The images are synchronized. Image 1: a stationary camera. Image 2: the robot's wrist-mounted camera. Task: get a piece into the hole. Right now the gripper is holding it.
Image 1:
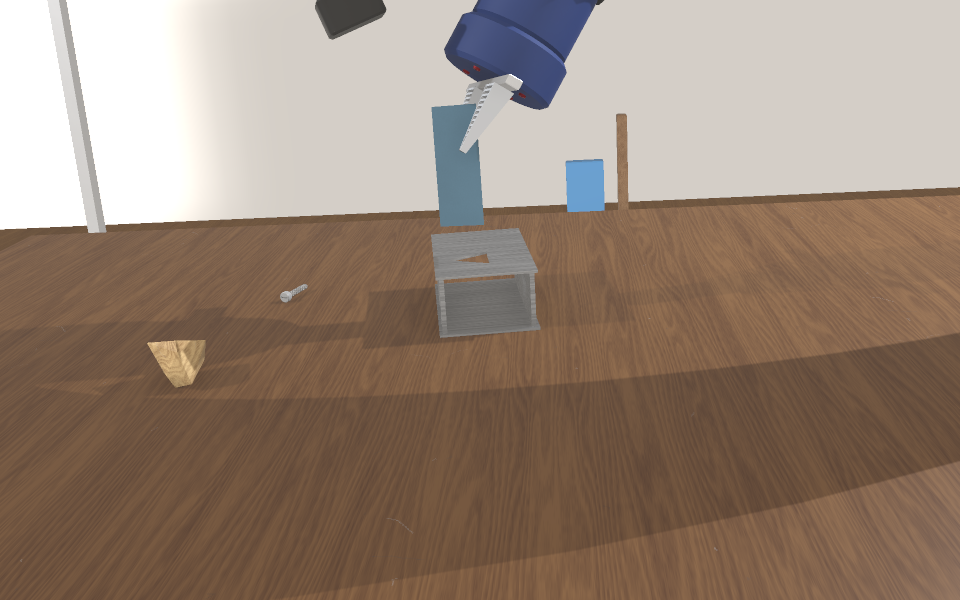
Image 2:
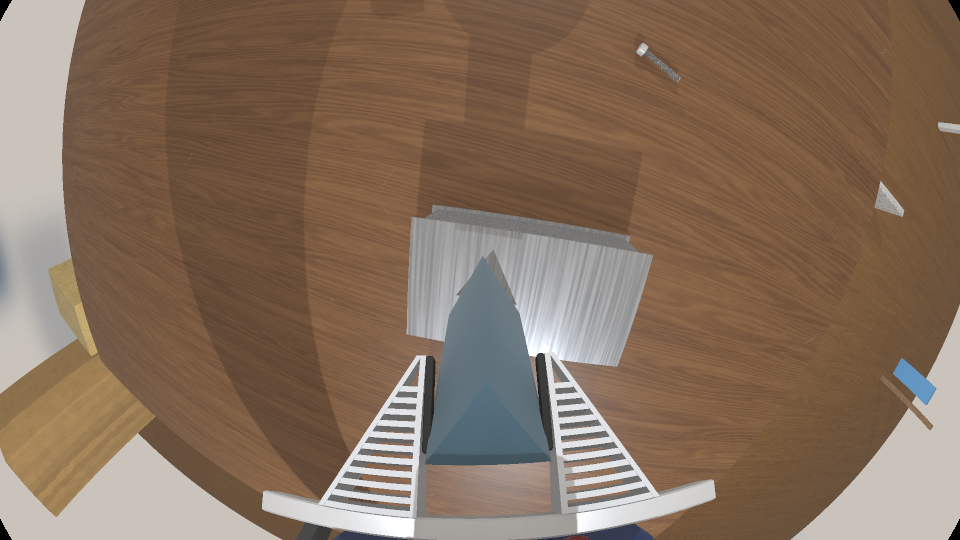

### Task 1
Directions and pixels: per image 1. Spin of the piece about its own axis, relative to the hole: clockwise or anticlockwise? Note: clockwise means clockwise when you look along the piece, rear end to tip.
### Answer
Anticlockwise

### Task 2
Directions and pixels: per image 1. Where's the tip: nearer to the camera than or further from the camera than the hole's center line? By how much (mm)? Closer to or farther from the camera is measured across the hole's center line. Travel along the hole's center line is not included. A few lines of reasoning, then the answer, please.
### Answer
Image 1: tip at (466, 224), hole at (474, 258)
Image 2: tip at (483, 295), hole at (488, 283)
Let g be the gap along the axis, d the offset away from image 1's camera, and s the offset to the right in image 1
s ≈ -4.1 mm
In image 1 it looks 22.4 mm out along the axis: 0.97 g + 0.26 d = 22.4
In image 2 it looks -0.6 mm across the axis (right is positive): 1.0 d + 0.08 s = -0.6
Solving: g = 23.2 mm, d = -0.3 mm
Answer: 0.3 mm nearer

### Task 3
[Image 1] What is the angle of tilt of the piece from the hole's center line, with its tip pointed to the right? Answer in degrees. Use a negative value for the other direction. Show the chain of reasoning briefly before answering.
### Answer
Tip at (466, 224)
50 mm back along its center line: (460, 146)
If it were straight, that would be at (461, 147)
The difference has a component of 0.6 px to the left
At about 1.57 px/mm, that's 0.6 / 1.57 = 0.4 mm
Its rear end leans asin(0.4 / 50) = 0° that way
Answer: 0

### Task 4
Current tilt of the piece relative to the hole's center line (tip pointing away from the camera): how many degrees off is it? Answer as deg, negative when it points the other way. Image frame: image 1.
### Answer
-7

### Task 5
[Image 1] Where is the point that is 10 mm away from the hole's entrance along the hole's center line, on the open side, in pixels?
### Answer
(474, 243)

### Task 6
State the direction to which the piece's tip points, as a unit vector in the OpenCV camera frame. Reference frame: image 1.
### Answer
[0.07, 0.98, 0.17]

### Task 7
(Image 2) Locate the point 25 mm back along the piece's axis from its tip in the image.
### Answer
(484, 326)

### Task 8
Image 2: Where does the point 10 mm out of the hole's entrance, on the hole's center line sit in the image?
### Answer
(486, 292)

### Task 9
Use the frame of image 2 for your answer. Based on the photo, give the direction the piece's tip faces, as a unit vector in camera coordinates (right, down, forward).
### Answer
[0.00, -0.35, 0.94]

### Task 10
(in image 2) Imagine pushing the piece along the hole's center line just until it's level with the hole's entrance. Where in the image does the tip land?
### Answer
(489, 275)

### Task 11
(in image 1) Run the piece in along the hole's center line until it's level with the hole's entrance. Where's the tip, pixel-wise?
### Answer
(468, 258)

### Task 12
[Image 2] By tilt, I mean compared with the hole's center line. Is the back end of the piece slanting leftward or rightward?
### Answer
It slants rightward.

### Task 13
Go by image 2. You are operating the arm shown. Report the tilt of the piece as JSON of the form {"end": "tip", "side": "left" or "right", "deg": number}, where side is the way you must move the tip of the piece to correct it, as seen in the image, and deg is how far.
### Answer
{"end": "tip", "side": "right", "deg": 7}

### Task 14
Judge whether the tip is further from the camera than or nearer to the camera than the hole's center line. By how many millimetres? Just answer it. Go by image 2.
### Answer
4.1 mm nearer

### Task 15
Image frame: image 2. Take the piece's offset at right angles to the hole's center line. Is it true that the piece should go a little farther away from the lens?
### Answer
Yes
